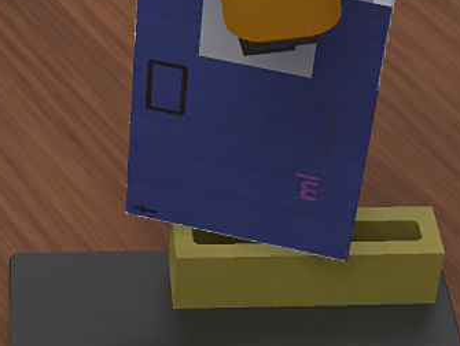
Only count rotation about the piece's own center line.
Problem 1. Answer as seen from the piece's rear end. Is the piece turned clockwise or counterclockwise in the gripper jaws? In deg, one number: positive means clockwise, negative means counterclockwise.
18
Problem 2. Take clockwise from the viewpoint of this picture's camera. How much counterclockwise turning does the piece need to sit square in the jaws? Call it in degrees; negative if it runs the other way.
18
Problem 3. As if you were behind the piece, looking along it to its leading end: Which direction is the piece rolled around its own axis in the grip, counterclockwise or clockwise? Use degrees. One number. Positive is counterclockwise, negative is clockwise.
-18
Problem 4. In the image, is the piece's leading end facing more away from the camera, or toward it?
away
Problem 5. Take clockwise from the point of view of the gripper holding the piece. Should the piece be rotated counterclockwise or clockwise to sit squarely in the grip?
counterclockwise
